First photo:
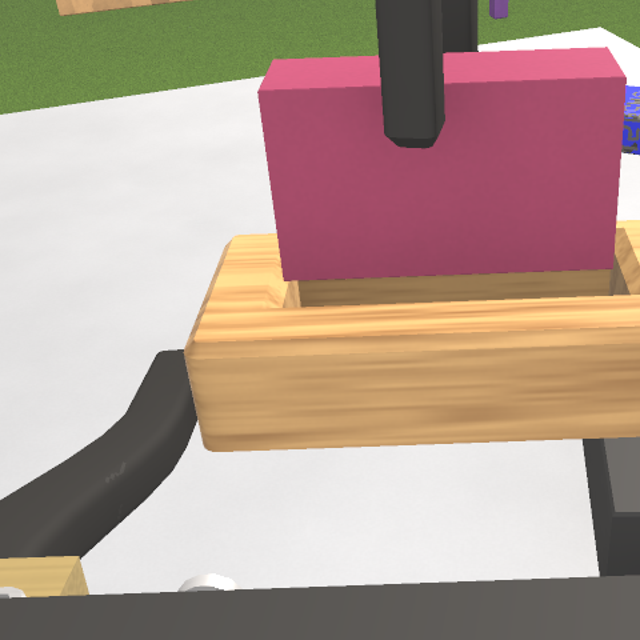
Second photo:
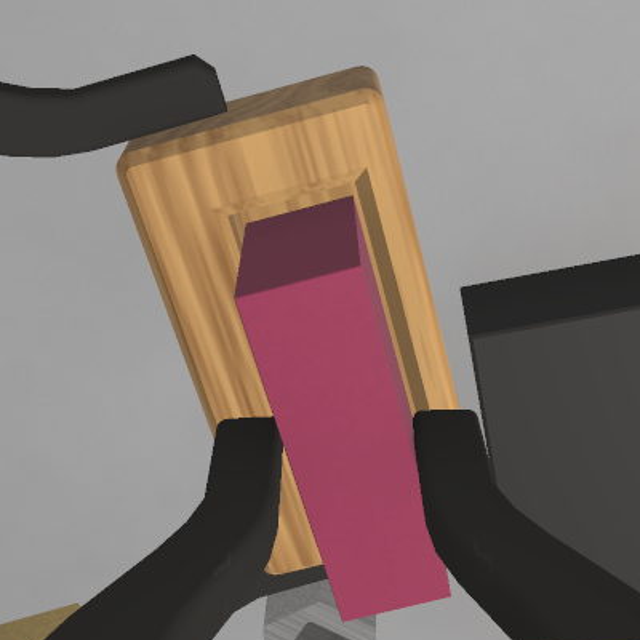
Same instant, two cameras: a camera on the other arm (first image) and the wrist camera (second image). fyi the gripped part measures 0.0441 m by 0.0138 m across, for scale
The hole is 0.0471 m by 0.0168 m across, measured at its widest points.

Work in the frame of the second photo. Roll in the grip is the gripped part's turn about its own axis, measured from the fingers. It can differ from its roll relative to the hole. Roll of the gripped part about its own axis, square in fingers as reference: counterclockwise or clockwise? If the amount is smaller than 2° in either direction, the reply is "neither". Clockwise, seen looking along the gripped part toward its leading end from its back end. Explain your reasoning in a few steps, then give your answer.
Across its leading end, its midline runs from (295, 377) to (395, 352)
Square in the fingers, that would run from (293, 367) to (396, 362)
So it's rolled about 13° counterclockwise
So: counterclockwise
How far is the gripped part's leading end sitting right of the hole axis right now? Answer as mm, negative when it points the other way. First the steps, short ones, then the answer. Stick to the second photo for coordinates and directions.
Leading end at (345, 365), hole at (339, 368)
Gap along the axis ≈ 1.5 mm
Pushed straight in, it lands at (344, 360)
Its miss has a component of 5.8 px right
Scale that way ≈ 7.43 px/mm
Offset = 5.8 / 7.43 = 0.8 mm
So: +0.8
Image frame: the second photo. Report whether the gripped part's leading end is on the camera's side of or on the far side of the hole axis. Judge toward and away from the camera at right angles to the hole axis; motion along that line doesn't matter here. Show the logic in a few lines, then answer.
The second photo: leading end at (345, 365), hole at (339, 368)
The first photo: leading end at (447, 252), hole at (454, 265)
Let g be the gap along the axis, d the offset away from the second photo's camera, and s the offset to the right in the second photo
s ≈ 0.8 mm
In the second photo it looks -0.4 mm out along the axis: 0.42 g + 0.91 d - 0.01 s = -0.4
In the first photo it looks 1.8 mm out along the axis: 0.89 g - 0.09 d + 0.44 s = 1.8
Solving: g = 1.5 mm, d = -1.1 mm
So: camera's side
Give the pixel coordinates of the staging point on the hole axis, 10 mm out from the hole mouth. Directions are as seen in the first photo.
(452, 198)
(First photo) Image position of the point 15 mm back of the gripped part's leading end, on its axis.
(443, 149)
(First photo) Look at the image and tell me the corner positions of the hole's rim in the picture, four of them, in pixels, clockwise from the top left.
(293, 245), (612, 233), (633, 287), (278, 300)
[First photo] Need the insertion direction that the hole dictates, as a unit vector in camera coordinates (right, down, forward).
[0.03, 0.84, 0.54]
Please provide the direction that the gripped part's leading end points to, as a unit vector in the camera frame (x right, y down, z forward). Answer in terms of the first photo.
[0.03, 0.84, 0.54]
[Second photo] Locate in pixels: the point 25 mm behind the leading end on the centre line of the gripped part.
(350, 456)
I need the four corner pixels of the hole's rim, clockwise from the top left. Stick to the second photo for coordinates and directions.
(226, 220), (355, 186), (438, 497), (325, 525)
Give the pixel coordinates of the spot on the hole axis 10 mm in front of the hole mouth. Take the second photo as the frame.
(341, 401)
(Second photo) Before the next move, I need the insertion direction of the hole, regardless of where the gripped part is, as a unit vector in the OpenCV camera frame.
[-0.04, -0.48, 0.88]
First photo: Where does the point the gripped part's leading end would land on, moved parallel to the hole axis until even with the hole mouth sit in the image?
(447, 262)
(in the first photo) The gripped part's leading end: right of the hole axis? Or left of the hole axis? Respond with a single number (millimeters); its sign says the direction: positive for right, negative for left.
-1.0
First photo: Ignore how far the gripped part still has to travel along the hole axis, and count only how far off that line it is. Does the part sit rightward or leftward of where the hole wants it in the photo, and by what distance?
Leftward, 1.0 mm
